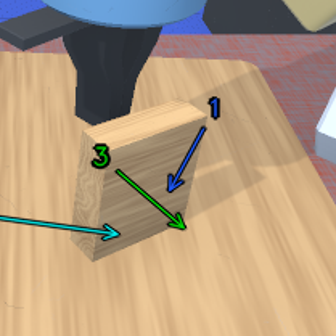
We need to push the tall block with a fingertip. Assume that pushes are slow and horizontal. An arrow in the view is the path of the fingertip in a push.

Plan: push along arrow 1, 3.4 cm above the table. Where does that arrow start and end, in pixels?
From [203, 128] to [170, 189]

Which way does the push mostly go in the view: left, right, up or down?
down

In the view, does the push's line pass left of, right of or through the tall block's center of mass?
Right of it

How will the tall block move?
It slides, and turns clockwise by about 20° (seen from above).
